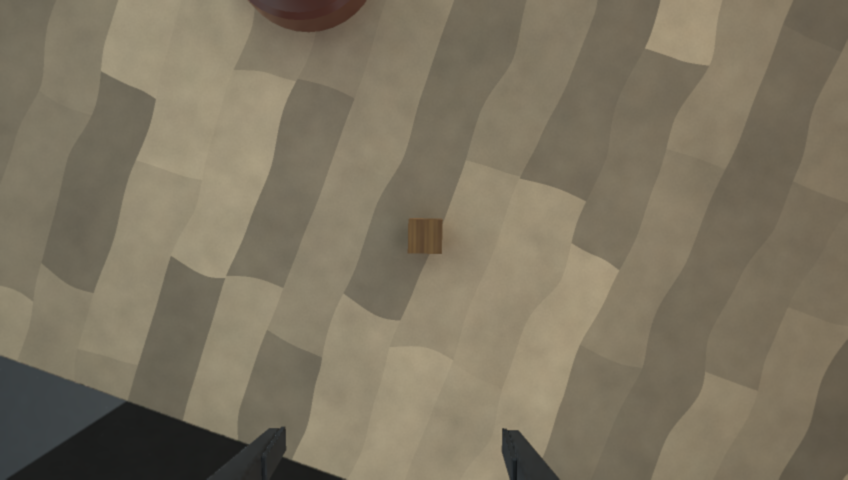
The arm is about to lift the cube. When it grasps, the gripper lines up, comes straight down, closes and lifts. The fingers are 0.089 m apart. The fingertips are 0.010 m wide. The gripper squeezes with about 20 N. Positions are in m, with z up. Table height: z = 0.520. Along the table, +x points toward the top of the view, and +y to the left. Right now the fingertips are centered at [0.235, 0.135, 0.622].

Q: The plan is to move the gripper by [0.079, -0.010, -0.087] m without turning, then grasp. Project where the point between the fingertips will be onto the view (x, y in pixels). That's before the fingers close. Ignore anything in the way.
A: [421, 232]

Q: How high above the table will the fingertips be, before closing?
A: 0.016 m

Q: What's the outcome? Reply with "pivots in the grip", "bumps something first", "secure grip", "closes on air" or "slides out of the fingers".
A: secure grip
